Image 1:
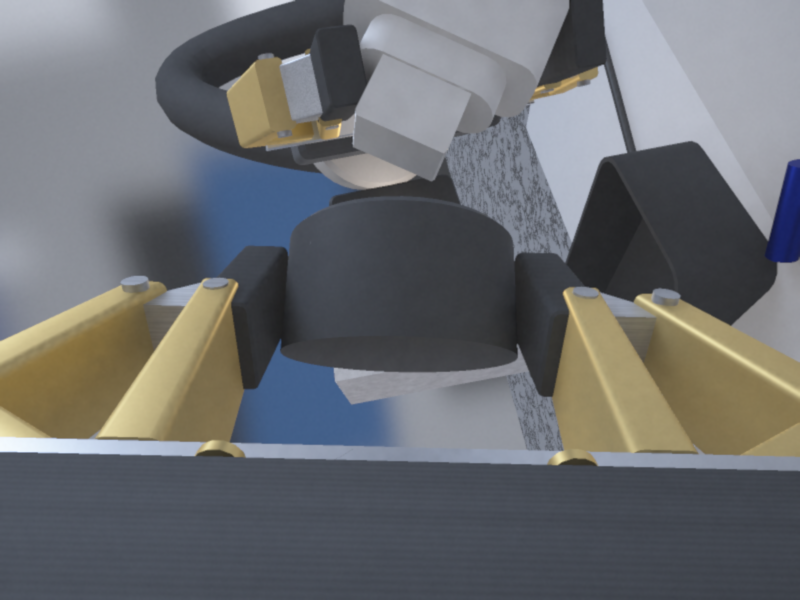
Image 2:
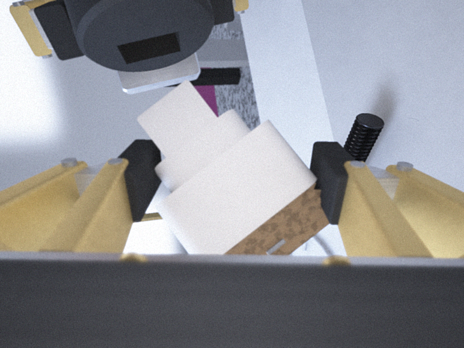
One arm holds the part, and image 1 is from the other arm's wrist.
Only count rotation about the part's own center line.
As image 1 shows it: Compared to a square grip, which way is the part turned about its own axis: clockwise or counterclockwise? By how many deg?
1.1 degrees counterclockwise
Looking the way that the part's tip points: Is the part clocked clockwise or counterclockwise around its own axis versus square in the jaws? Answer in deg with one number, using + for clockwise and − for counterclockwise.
1.1
